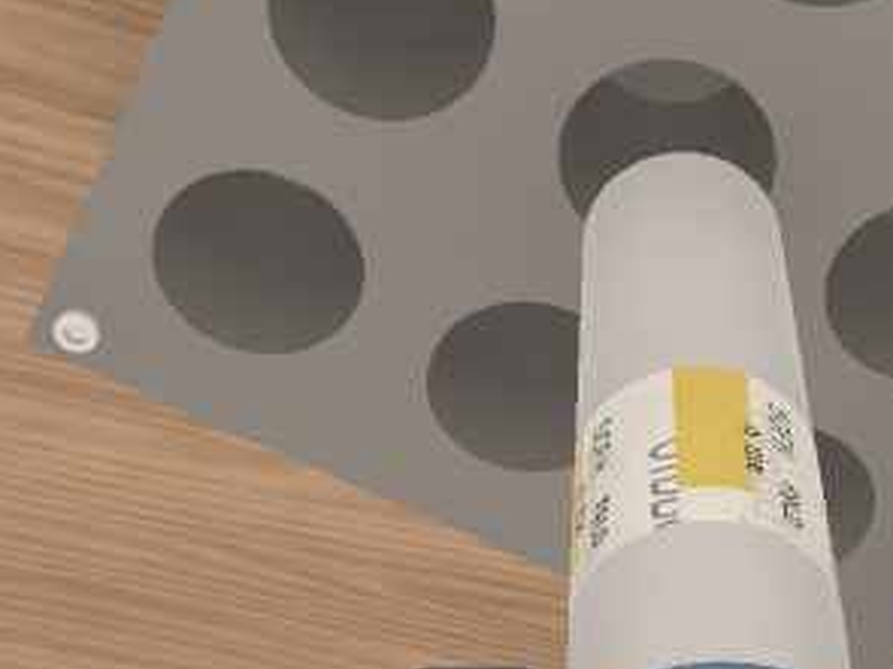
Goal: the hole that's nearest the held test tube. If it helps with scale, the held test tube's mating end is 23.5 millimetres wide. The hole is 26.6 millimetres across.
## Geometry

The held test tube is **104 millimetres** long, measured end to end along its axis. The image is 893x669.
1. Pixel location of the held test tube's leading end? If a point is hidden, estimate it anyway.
(681,239)
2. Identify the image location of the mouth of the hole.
(667,161)
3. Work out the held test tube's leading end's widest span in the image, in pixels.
176
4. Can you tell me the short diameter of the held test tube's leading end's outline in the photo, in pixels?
158
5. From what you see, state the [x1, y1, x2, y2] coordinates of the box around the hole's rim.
[558, 59, 775, 256]
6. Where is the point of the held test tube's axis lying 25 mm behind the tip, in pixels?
(687,340)
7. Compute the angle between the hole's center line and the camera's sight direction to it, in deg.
26
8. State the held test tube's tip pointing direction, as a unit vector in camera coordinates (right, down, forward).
[-0.03, -0.51, 0.86]
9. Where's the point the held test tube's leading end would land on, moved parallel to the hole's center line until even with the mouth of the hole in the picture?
(682,206)
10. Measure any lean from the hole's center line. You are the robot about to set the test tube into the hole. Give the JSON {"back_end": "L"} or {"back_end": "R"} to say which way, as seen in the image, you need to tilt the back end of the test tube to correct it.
{"back_end": "L"}
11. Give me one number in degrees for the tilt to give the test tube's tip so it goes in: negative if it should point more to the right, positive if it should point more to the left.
-2°
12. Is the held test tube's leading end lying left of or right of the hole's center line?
right
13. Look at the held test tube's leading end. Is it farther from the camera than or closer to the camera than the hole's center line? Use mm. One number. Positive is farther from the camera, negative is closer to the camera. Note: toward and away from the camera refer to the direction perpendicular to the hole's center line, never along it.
6.2
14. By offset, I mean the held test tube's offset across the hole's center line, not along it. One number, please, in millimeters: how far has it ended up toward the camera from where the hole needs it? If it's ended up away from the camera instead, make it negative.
-6.2 mm
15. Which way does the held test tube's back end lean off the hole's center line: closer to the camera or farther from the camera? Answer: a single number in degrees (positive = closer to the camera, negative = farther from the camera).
3
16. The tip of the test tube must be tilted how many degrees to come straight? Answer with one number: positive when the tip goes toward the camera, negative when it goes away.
+3°
